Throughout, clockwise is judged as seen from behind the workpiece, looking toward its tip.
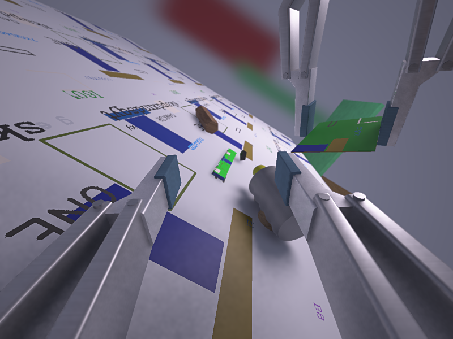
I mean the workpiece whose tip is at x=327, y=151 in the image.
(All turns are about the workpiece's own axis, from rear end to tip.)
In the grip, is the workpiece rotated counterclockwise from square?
No
